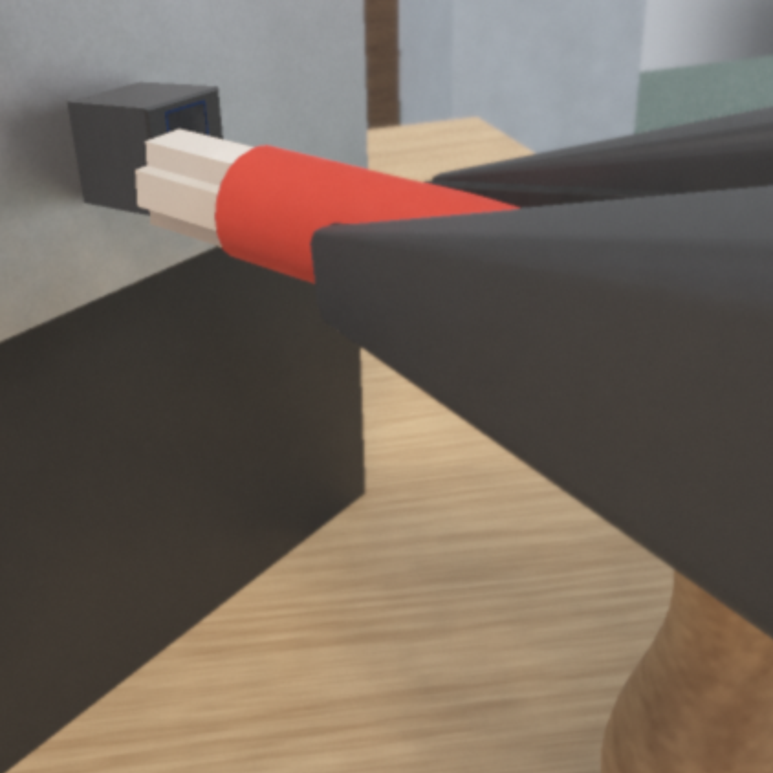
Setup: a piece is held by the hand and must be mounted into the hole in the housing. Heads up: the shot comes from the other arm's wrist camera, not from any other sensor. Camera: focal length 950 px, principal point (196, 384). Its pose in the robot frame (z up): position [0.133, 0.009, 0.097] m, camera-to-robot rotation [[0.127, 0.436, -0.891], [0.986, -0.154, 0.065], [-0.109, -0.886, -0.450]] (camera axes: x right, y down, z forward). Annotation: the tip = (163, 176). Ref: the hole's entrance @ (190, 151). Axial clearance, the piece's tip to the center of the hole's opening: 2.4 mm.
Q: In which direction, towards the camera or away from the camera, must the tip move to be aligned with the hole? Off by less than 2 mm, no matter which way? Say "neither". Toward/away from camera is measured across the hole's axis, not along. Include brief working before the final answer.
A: Tip at (163, 176), hole at (190, 151)
Gap along the axis ≈ 2.4 mm
Pushed straight in, it lands at (151, 174)
Its miss has a component of 35.3 px towards the camera
Scale that way ≈ 5.1 px/mm
Offset = 35.3 / 5.1 = 6.9 mm
So: away
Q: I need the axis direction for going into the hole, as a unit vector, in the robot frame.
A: [-0.79, -0.62, 0.00]
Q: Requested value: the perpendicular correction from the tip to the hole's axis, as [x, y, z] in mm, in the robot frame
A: [-4.8, 6.2, 1.3]
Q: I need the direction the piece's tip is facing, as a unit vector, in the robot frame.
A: [-0.75, -0.65, 0.12]
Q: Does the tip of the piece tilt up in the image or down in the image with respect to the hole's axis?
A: up
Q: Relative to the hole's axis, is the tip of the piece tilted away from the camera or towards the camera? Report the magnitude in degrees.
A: 5° towards
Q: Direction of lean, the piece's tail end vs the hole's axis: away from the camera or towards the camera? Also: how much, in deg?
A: 5° away
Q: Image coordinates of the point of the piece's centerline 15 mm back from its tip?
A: (249, 200)
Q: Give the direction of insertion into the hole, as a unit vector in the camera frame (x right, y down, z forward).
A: [-0.71, -0.25, 0.66]
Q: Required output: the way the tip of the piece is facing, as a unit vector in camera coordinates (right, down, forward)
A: [-0.75, -0.33, 0.57]
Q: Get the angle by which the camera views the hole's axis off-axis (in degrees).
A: 45
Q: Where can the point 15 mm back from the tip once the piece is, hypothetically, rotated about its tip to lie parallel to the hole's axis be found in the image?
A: (244, 188)
